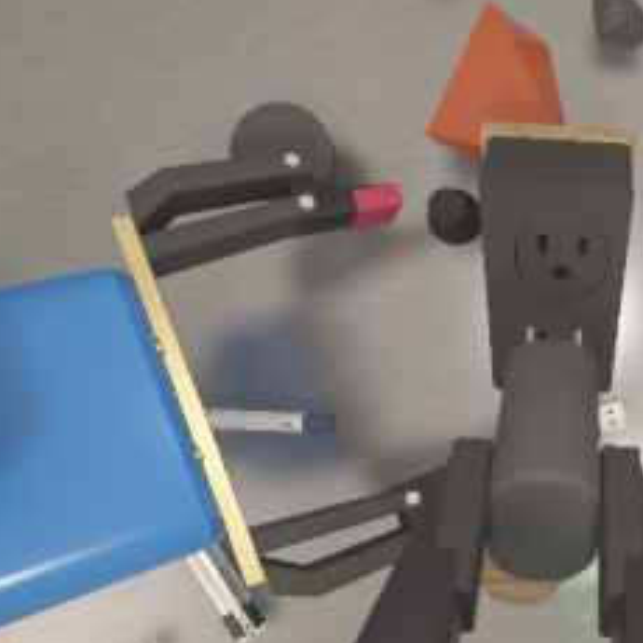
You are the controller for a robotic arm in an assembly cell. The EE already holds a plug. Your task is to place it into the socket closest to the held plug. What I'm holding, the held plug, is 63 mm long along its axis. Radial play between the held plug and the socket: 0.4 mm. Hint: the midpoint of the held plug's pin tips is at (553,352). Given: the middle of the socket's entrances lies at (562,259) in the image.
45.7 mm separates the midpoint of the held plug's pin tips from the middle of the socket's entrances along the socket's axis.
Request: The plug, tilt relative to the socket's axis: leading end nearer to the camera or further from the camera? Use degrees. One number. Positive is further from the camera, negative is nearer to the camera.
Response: 9.3
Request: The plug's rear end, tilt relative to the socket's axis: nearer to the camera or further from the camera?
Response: Nearer
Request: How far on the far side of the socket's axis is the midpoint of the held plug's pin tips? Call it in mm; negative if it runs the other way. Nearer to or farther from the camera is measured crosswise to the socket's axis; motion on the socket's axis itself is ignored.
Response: -4.0
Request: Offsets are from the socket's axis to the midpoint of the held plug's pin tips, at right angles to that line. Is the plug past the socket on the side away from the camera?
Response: No
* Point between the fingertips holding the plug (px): (546,464)
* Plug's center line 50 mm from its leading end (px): (545,488)
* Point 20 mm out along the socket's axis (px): (560,300)
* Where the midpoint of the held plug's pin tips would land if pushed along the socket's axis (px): (558,248)
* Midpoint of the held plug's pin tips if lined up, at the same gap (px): (557,362)
